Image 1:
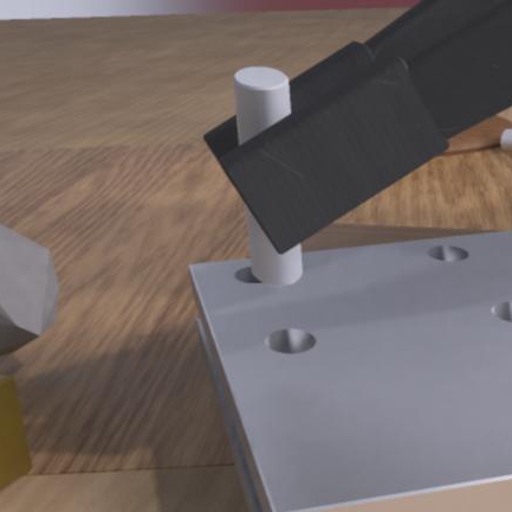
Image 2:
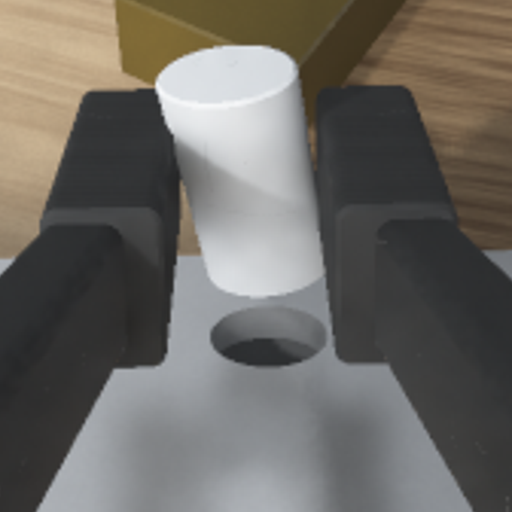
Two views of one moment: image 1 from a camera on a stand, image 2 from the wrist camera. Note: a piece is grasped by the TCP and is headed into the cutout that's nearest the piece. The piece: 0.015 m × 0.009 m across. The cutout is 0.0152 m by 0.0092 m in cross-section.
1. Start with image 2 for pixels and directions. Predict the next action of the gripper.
Tilt the piece's top 8° right, pivoting on its leading end. Shift the piece 1.1 mm closer to the camera. Then guide it straight in.
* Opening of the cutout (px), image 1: [290, 341]
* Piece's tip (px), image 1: [276, 271]
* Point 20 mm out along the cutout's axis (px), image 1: [279, 234]
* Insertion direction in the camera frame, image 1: [0.03, 0.92, 0.40]
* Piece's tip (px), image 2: [268, 267]
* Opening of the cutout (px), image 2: [268, 336]
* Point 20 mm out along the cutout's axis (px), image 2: [269, 241]
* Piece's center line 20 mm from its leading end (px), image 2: [245, 162]
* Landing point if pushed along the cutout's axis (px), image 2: [268, 328]
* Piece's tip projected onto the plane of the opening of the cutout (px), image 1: [284, 341]
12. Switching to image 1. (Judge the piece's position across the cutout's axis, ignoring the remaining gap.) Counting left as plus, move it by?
-1.1 mm
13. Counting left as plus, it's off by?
1.1 mm
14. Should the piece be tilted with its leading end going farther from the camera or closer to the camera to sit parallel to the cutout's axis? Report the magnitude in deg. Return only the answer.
8° closer
